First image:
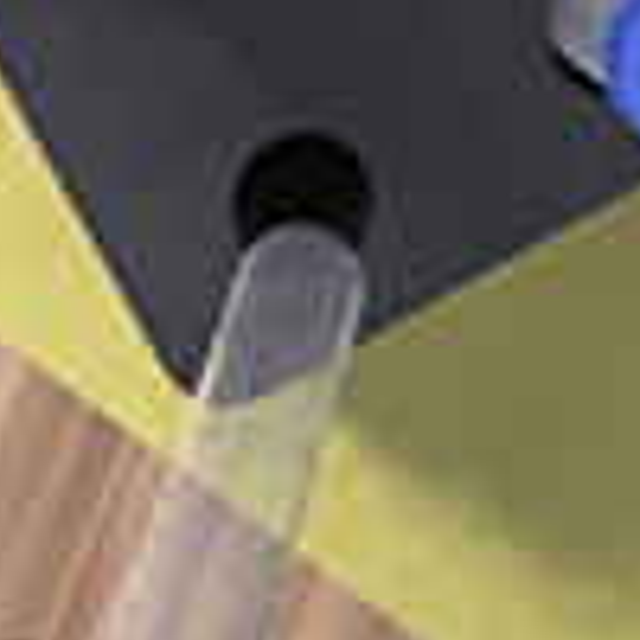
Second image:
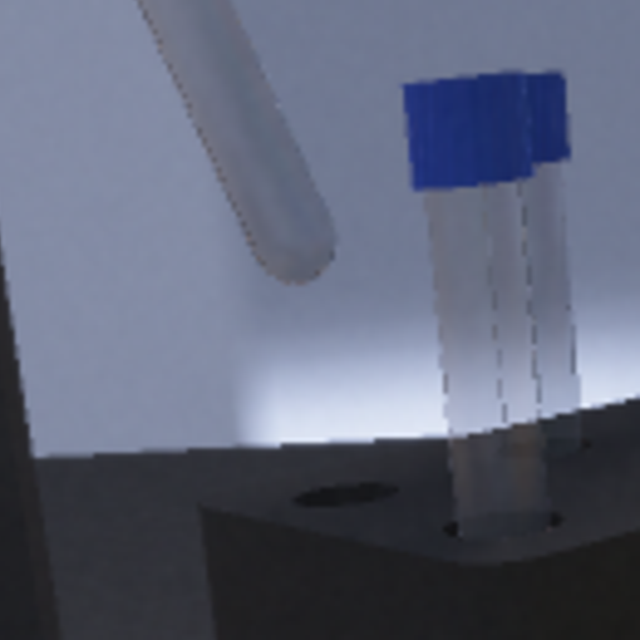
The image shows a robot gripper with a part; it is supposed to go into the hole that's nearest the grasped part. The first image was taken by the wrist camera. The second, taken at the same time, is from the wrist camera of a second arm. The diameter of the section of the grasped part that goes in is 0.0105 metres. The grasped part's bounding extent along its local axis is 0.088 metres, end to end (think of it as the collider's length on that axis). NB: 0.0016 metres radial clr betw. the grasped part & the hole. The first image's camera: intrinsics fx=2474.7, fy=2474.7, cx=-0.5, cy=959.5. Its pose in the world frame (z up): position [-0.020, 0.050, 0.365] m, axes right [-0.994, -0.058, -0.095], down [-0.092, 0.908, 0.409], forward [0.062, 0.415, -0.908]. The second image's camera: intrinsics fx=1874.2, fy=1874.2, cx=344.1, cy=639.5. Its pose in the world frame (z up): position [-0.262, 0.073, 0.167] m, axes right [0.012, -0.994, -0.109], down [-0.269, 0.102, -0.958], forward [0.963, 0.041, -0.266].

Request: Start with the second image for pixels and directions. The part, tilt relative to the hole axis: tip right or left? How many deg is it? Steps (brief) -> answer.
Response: Tip at (312, 278)
30 mm back along its center line: (207, 50)
If it were straight, that would be at (283, 24)
The difference has a component of 79.2 px left
At about 8.32 px/mm, that's 79.2 / 8.32 = 9.5 mm
Its back end leans asin(9.5 / 30) = 18° that way, so its tip points right
Answer: right, 18°
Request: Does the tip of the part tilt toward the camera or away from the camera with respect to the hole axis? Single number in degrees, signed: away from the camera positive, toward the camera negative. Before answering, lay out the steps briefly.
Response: If it were straight, the part would be seen about 85° from end-on
It's seen about 93° from end-on
Its back end leans 93 - 85 = 8° away from the camera, so its tip points toward the camera
Answer: -8
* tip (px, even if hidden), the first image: (307, 262)
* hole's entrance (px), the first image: (303, 205)
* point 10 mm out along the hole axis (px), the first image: (305, 220)
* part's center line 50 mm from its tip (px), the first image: (207, 592)
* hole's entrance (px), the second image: (345, 494)
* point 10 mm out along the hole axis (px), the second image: (336, 417)
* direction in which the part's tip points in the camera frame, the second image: [0.42, 0.90, 0.12]
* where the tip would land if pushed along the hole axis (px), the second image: (336, 495)
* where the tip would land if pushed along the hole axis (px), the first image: (302, 218)
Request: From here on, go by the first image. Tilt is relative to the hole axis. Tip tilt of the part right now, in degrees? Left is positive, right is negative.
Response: -8°
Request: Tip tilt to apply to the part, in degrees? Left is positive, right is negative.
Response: +8°
